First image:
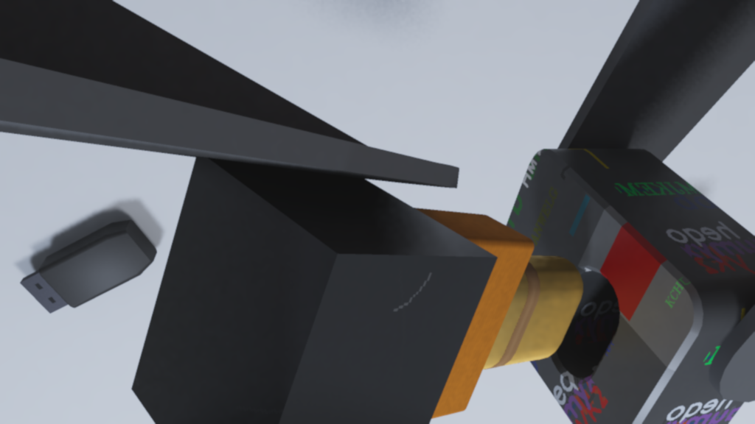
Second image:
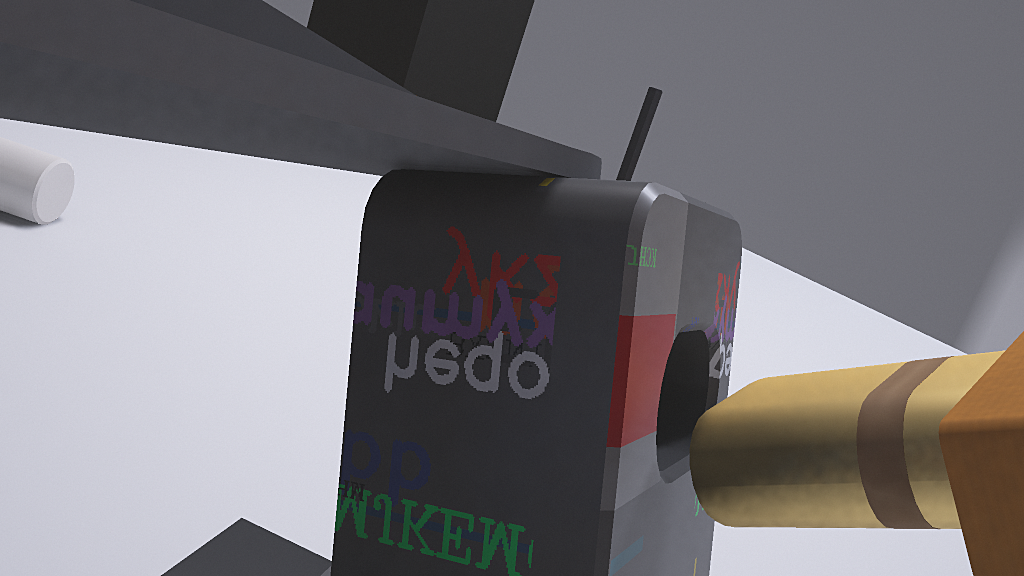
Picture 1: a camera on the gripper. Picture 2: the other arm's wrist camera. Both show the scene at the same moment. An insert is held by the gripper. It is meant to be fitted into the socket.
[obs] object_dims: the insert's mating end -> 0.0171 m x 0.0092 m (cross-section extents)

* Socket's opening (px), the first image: (580, 325)
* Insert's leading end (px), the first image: (548, 307)
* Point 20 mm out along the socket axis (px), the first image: (471, 339)
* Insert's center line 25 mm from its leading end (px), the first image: (449, 315)
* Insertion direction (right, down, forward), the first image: [0.92, -0.04, 0.39]
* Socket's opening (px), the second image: (691, 398)
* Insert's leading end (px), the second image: (741, 448)
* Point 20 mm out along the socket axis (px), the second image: (952, 438)
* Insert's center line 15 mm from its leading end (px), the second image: (933, 438)
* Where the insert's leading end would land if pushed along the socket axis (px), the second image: (683, 438)
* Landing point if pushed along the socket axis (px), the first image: (572, 304)
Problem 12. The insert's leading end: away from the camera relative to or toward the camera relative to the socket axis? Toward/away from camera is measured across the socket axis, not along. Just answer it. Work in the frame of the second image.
Toward
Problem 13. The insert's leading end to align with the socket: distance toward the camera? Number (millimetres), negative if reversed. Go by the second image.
-1
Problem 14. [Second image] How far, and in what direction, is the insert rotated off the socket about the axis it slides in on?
11.9 degrees counterclockwise
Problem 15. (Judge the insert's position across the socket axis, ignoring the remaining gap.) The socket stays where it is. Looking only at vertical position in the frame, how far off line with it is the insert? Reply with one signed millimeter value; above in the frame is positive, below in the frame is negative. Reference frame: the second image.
-3 mm
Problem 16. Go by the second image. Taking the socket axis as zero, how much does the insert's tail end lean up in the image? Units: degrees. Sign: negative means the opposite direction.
12.0
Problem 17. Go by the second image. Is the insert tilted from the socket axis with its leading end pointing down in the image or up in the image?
Down
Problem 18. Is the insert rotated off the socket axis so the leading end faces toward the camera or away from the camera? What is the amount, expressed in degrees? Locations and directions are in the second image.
19.9° away
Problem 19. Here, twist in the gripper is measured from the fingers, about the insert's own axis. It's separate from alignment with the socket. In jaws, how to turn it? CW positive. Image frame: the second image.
-17.6°
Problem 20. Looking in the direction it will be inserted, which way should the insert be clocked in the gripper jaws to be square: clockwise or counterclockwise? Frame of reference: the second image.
Counterclockwise
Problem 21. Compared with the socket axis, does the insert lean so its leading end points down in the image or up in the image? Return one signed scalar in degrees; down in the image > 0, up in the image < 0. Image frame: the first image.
0.6
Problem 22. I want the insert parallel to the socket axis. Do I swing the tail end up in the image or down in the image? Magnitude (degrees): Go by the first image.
0.6° down
